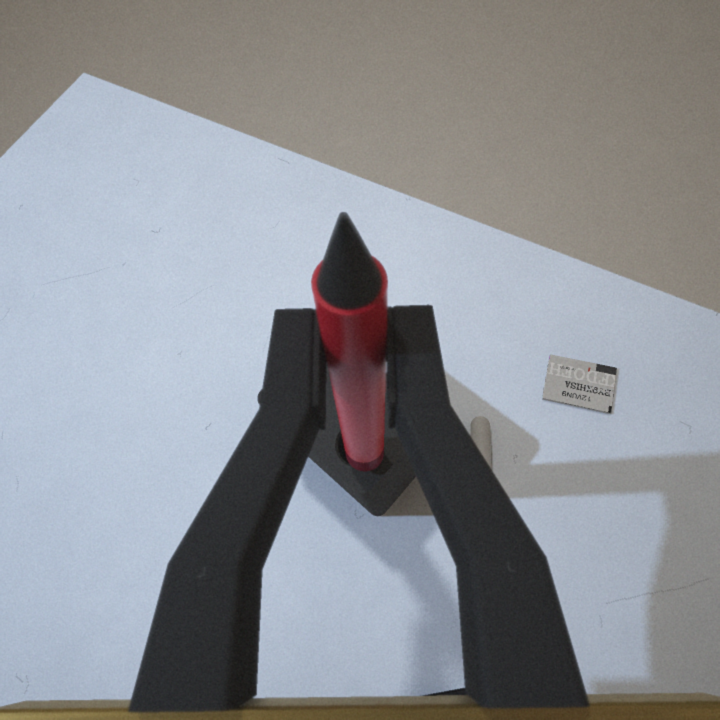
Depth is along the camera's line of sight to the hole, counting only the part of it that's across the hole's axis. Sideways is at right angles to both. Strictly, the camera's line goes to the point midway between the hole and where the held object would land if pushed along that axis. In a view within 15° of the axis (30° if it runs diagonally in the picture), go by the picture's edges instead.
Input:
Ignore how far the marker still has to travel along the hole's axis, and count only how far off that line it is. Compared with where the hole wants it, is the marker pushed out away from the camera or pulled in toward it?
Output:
Pulled in
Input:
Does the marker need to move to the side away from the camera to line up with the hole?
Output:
Yes
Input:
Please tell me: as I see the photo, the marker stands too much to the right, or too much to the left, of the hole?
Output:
Too much to the right
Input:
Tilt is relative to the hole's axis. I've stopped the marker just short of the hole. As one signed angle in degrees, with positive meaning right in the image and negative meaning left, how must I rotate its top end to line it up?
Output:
-5.4°
